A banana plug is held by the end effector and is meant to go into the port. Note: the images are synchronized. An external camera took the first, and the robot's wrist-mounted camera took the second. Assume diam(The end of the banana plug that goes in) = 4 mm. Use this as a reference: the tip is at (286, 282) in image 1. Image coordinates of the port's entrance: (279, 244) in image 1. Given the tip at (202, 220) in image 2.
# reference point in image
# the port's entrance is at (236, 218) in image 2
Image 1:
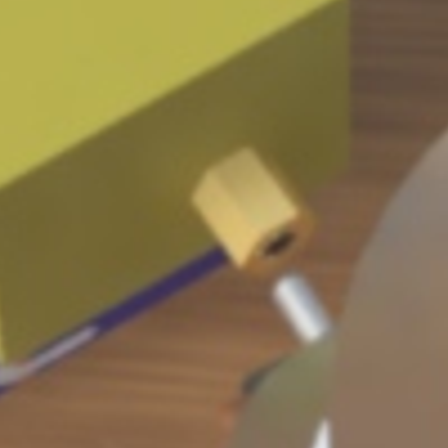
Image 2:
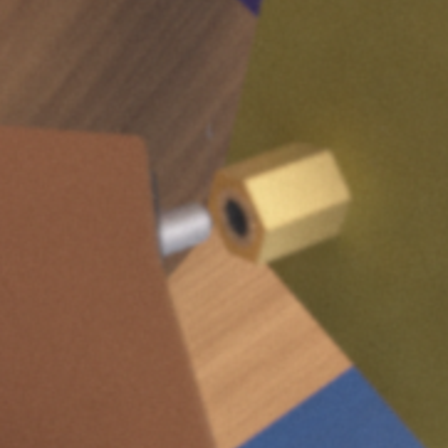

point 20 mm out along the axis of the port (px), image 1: (377, 380)
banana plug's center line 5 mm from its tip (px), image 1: (308, 317)
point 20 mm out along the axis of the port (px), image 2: (63, 283)
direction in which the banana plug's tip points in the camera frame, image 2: [0.87, -0.29, 0.40]
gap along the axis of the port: 4.6 mm
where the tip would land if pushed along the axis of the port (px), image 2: (241, 205)
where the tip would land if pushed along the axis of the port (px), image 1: (264, 252)
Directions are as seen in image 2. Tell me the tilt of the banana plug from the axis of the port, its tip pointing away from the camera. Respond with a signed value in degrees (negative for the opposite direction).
2
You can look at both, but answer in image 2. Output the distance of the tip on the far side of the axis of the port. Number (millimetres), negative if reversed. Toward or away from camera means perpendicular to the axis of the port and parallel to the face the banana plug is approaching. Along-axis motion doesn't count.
-1.8
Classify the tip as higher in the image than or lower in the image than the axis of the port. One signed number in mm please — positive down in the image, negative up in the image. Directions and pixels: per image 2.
-1.0
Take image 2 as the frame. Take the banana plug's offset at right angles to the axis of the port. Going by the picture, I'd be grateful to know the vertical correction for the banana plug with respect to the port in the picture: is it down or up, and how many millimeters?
Down, 1.0 mm
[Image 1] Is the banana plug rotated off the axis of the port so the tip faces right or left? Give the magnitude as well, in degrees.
2° right
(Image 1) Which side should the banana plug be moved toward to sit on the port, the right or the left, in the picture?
right
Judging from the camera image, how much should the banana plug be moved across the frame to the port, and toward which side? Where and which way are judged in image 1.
1.9 mm toward the right
